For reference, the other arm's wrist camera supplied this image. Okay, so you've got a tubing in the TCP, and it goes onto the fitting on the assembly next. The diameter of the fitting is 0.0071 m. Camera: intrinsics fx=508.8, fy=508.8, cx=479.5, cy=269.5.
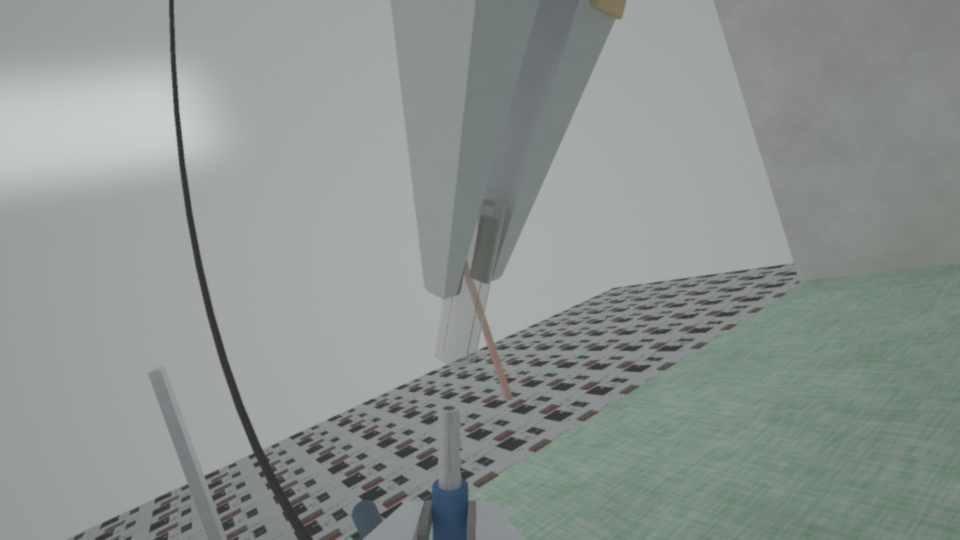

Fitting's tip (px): [449, 408]
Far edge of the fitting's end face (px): [449, 404]
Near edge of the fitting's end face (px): [449, 412]
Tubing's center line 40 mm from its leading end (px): [477, 230]
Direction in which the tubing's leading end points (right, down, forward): [-0.17, 0.92, 0.34]
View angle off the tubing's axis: 60 degrees
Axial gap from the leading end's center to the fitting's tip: 13.4 mm
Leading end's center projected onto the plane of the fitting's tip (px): [455, 398]
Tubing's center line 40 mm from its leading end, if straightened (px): [453, 223]
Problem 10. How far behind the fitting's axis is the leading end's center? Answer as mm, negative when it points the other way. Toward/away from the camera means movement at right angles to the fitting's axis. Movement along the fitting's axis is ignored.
7.7
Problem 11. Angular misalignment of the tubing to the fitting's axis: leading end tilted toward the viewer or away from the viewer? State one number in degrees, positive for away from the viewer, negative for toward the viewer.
14
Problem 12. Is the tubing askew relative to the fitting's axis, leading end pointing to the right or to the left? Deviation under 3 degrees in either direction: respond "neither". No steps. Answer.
Left
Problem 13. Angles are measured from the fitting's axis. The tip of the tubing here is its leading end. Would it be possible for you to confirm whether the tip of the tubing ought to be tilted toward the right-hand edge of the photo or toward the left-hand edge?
It ought to be tilted toward the right-hand edge.
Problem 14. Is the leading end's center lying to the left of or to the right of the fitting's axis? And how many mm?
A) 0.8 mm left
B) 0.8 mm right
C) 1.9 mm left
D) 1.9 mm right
D
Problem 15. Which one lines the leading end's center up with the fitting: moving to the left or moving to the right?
Left
